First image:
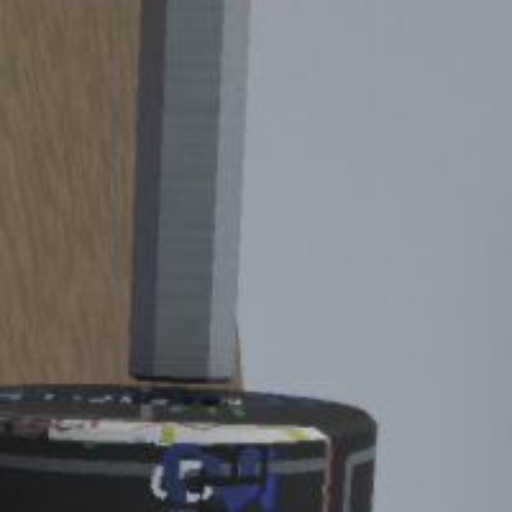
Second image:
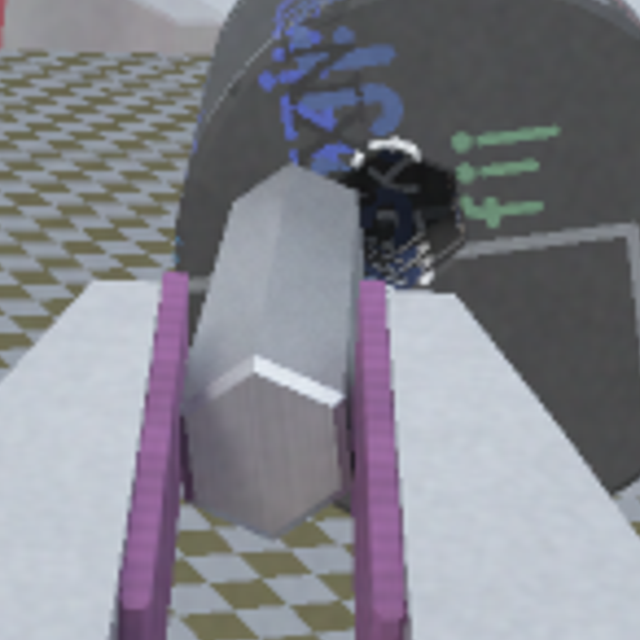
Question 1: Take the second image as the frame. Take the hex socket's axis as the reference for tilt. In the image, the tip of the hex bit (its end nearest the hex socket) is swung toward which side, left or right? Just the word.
right
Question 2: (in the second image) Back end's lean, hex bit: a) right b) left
b
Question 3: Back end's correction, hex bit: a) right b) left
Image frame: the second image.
a
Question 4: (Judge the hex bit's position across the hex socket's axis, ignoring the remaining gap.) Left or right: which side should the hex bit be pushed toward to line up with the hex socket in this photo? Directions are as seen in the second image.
right
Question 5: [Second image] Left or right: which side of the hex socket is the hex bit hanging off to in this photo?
left
